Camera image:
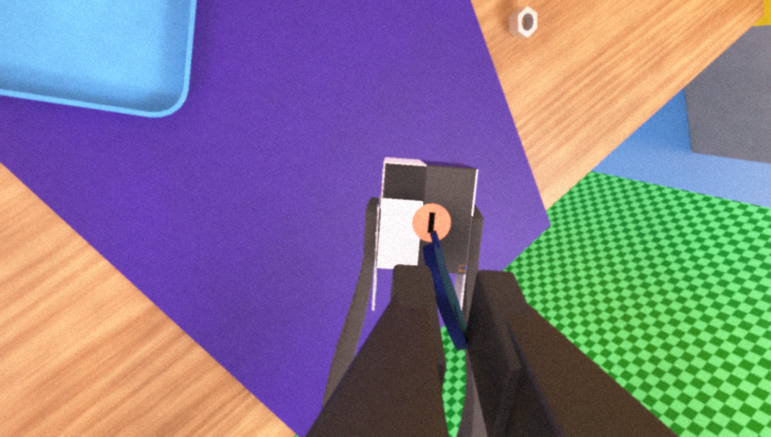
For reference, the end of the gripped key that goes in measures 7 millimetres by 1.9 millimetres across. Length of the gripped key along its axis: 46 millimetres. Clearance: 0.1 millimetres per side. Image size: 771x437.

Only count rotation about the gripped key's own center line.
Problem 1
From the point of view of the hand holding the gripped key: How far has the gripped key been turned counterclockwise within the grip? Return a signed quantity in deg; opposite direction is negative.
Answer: 26

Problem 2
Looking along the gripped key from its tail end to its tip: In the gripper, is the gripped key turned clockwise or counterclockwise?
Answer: counterclockwise

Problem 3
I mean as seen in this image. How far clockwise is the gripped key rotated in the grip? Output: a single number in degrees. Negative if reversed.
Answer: -26
